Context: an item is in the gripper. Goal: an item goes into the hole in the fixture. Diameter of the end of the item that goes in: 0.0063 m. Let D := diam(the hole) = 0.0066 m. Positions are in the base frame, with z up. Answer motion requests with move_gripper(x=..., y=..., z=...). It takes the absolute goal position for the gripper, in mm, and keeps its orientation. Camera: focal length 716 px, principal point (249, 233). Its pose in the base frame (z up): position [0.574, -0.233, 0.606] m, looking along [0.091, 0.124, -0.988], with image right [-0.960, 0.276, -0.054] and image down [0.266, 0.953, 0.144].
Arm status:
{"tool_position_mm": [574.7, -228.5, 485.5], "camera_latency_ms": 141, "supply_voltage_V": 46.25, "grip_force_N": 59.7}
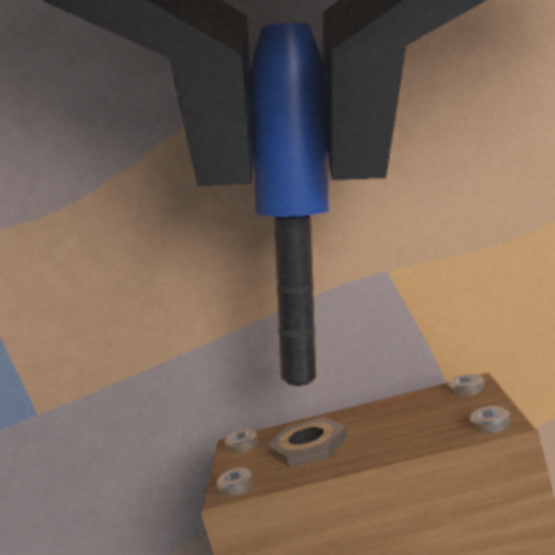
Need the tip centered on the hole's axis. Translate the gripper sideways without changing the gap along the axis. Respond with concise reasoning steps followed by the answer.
Now at [574.7, -228.5, 485.5]
Move by [1.1, 0.0, 3.1]
x: 574.7 + 1.1 = 575.8
y: -228.5 + 0.0 = -228.5
z: 485.5 + 3.1 = 488.6
Final answer: move_gripper(x=575.8, y=-228.5, z=488.6)
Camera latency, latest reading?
141 ms
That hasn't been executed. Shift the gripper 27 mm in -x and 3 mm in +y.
move_gripper(x=547.7, y=-225.5, z=485.5)
